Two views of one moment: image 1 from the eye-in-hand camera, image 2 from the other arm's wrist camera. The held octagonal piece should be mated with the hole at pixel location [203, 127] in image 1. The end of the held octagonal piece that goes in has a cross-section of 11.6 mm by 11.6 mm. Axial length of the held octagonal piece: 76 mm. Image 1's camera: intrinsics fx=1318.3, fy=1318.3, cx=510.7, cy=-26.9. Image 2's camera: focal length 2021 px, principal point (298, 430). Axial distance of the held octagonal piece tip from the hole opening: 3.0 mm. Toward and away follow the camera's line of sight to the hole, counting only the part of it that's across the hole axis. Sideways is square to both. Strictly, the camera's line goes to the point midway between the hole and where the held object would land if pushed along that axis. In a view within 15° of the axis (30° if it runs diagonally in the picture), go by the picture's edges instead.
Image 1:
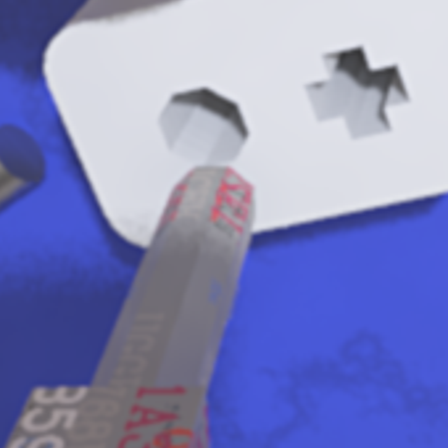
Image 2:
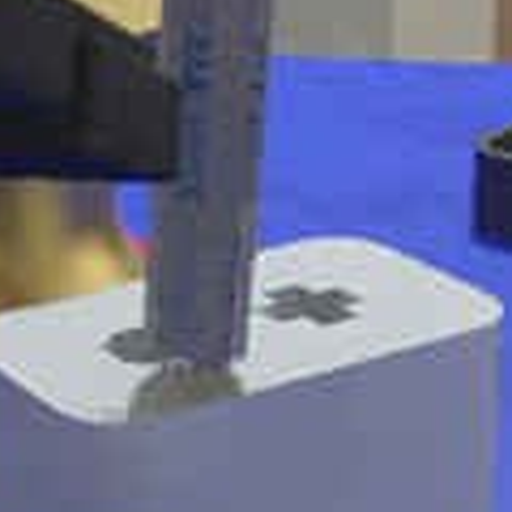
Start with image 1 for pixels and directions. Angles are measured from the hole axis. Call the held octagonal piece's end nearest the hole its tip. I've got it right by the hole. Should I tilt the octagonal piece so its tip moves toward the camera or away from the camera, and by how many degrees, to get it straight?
Tip toward the camera, 4°
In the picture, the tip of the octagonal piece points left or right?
left
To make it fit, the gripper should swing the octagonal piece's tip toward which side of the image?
Right
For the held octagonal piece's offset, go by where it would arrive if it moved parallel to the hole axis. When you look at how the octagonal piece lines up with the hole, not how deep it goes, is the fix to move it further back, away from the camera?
No
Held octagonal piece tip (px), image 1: (214, 201)
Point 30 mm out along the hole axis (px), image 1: (136, 246)
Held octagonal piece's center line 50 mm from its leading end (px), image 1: (134, 434)
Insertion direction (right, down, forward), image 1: [0.05, -0.37, 0.93]
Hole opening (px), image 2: (156, 344)
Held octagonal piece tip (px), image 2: (194, 352)
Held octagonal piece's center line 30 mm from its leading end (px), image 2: (211, 99)
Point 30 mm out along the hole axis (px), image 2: (151, 104)
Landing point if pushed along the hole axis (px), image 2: (194, 375)
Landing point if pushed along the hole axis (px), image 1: (219, 191)
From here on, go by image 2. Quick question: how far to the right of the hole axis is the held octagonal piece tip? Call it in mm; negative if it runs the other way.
4.5
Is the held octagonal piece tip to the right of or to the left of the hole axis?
Right
